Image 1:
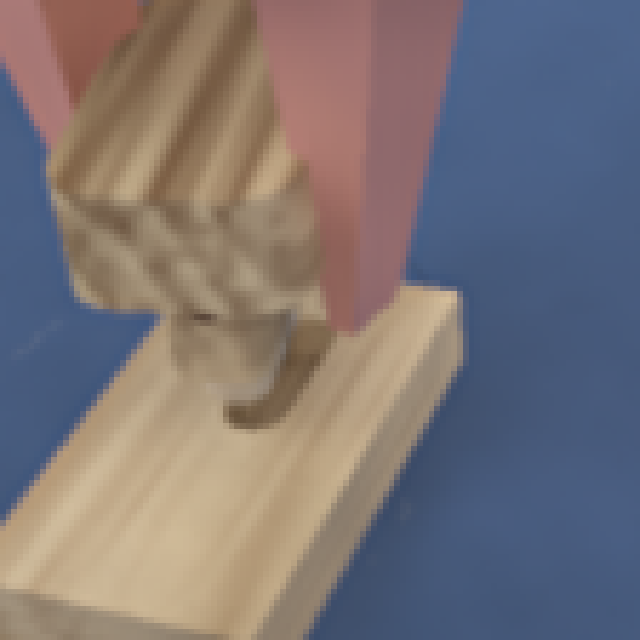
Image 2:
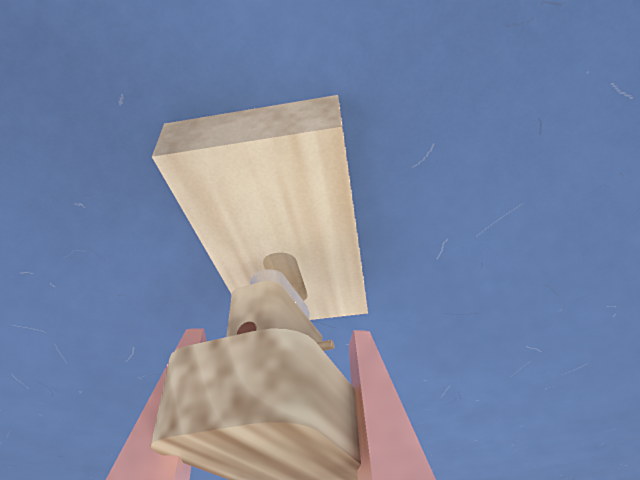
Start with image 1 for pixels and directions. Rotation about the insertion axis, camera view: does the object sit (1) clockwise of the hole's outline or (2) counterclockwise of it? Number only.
2
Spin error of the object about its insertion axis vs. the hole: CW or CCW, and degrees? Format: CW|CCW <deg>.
CCW 11.2
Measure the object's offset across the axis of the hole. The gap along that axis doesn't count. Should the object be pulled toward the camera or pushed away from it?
pushed
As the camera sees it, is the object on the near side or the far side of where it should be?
the near side
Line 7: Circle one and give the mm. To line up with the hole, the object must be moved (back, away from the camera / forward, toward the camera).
Back, away from the camera, 4.7 mm
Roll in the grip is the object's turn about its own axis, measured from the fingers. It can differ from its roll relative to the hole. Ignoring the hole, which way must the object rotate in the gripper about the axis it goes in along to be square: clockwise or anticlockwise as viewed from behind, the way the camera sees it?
clockwise
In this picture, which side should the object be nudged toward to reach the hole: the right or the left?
It should be nudged toward the right.
